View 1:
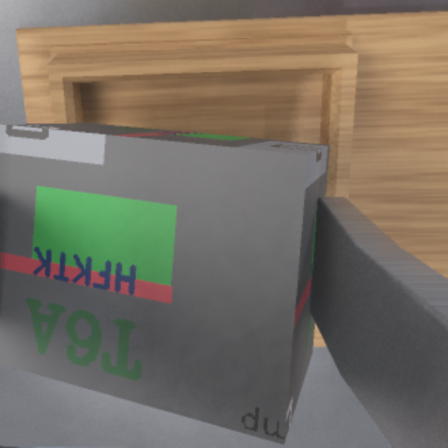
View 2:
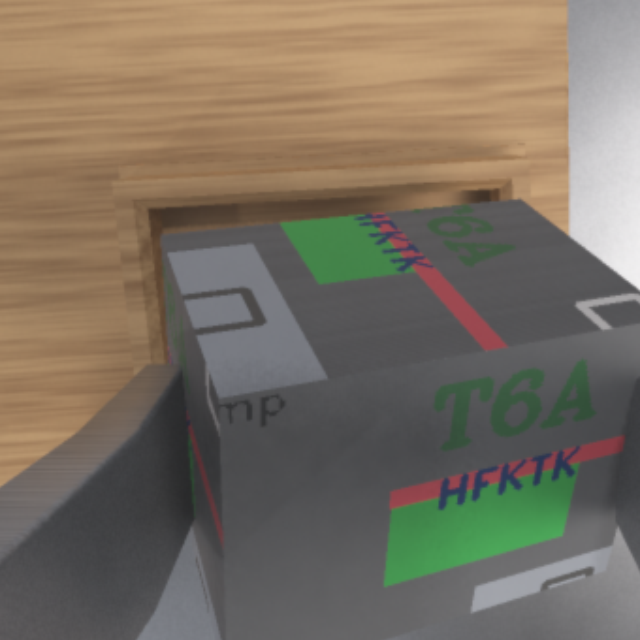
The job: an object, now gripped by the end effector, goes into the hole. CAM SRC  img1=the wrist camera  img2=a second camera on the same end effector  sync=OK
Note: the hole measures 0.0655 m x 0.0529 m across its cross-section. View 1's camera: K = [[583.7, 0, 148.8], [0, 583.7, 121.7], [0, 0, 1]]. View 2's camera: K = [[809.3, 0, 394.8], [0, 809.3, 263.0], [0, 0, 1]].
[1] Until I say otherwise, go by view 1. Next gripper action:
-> Swing the object's tail end 18 degrees right and 20 degrees away from the camera, pivoting on its leading end. Turn it 3 degrees counterclockwise, as seen from its tail end. Shift the object 2.8 mm right and 4.8 mm toward the camera. Then push it straight in.

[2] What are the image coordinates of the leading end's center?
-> (193, 229)

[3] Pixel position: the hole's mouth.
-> (202, 177)

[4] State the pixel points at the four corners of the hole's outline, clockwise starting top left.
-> (70, 84), (334, 75), (324, 263), (88, 265)

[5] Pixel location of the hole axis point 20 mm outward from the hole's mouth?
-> (205, 212)

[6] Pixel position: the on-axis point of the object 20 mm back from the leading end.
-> (163, 246)

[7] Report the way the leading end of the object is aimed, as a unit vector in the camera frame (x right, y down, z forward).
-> [0.38, 0.00, 0.93]

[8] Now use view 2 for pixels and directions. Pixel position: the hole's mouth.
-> (335, 338)

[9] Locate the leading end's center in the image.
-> (349, 340)

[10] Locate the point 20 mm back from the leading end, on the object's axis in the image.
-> (395, 413)

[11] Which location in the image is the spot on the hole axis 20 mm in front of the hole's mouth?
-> (334, 371)

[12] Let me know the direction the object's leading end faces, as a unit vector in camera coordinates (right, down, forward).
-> [-0.38, -0.45, 0.80]

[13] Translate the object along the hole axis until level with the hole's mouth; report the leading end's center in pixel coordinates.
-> (347, 312)

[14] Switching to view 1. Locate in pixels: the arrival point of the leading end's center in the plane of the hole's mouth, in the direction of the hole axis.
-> (192, 194)

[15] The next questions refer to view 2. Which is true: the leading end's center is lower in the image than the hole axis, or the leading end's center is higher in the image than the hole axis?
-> Higher

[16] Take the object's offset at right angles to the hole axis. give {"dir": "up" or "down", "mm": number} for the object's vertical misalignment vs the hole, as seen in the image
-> {"dir": "up", "mm": 4.9}
